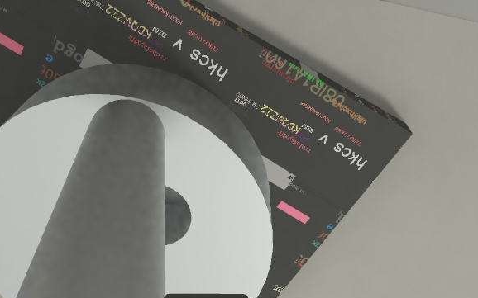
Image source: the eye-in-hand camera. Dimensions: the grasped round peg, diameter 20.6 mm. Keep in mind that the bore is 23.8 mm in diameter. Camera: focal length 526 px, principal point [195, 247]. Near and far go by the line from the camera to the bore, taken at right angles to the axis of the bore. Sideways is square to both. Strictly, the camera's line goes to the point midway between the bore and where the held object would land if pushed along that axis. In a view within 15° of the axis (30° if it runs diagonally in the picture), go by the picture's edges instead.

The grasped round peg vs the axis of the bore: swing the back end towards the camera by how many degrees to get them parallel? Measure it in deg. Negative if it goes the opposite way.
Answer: -6.8
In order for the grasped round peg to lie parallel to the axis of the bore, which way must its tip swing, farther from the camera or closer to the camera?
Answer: closer
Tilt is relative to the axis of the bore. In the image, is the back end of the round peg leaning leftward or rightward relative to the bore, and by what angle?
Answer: Rightward, 5.3°
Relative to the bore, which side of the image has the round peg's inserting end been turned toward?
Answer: Left
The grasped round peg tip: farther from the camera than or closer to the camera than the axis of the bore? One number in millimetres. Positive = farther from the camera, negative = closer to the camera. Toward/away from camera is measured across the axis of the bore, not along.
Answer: -29.9
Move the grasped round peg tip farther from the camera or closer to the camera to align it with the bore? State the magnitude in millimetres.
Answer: farther, 29.9 mm
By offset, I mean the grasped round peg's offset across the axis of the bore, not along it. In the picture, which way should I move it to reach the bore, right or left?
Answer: right
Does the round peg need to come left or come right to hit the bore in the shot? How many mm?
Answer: Right, 15.5 mm
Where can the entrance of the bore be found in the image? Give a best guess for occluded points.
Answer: [155, 215]
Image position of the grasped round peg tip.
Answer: [127, 136]
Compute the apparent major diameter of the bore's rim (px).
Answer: 73 px
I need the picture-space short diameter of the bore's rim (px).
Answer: 61 px
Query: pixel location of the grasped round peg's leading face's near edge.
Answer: [137, 104]
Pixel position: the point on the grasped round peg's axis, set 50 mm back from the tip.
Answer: [110, 221]
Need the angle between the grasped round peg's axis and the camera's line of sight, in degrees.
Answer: 18.7 deg
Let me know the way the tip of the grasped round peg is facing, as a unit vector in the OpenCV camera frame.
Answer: [-0.05, -0.50, 0.86]
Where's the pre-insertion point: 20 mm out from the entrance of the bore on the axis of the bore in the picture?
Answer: [145, 250]
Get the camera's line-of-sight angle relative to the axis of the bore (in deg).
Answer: 32.5 deg
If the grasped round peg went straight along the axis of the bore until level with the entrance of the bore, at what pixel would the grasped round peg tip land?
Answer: [136, 117]
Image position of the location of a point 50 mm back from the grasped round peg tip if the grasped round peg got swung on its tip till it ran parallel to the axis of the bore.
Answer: [78, 238]
